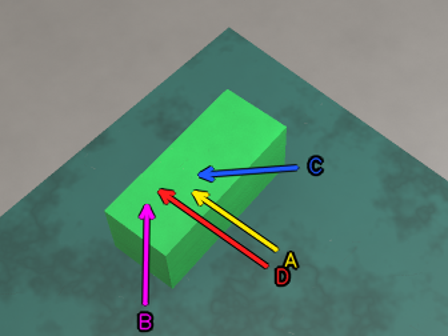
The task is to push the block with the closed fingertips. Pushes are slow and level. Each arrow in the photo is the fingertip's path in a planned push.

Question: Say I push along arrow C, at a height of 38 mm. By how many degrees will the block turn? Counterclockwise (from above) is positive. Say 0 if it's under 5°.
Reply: 17
